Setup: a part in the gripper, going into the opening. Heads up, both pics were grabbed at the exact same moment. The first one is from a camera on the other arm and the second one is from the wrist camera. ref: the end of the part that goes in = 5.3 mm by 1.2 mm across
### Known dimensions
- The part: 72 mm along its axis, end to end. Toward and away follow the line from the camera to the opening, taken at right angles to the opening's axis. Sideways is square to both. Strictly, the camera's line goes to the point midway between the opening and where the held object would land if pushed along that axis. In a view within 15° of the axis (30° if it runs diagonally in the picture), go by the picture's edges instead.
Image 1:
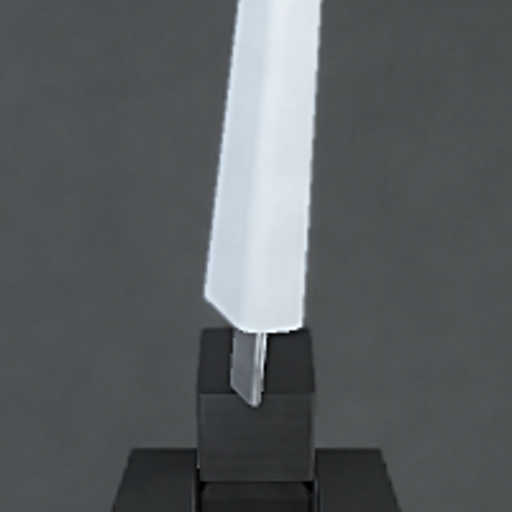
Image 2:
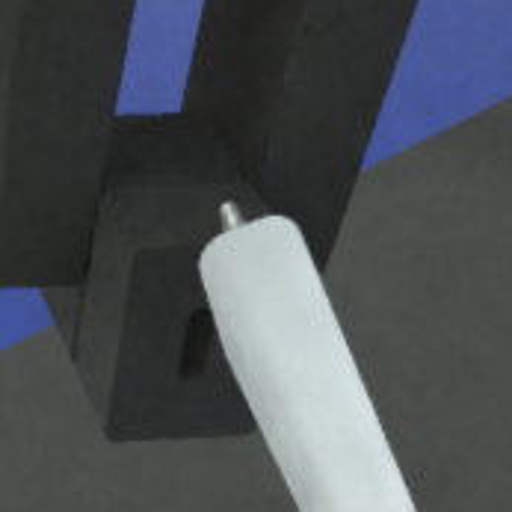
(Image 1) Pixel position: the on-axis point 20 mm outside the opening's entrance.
(256, 159)

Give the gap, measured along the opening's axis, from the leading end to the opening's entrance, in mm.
0.4 mm

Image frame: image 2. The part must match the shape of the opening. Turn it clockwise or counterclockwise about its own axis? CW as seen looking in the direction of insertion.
clockwise

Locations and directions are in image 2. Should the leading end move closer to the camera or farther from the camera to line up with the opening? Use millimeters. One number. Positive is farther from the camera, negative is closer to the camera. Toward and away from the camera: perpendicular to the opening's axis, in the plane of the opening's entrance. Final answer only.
6.3

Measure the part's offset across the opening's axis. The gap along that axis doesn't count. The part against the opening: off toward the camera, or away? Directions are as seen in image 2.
toward the camera

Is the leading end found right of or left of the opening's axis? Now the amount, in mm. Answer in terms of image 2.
right, 5.8 mm

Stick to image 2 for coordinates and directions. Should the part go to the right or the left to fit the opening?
It should go to the left.

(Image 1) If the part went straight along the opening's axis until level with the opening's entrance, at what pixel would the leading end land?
(245, 398)

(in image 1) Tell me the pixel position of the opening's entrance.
(256, 359)

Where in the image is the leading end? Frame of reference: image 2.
(235, 235)

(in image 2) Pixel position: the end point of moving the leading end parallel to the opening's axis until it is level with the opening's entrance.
(233, 232)

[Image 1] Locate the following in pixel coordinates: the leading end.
(245, 393)

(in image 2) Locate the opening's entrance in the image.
(196, 345)

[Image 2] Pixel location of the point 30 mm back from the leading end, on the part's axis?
(347, 487)

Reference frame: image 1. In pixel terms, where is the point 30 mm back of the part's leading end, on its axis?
(273, 66)

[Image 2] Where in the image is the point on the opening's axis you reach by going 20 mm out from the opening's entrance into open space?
(284, 503)

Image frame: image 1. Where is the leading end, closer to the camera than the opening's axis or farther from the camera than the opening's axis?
closer

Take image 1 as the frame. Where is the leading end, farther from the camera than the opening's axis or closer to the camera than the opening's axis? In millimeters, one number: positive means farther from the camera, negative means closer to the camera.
-8.5

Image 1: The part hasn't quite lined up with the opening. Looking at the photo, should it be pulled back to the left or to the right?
It should be pulled back to the right.

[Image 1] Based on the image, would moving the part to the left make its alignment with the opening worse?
Yes
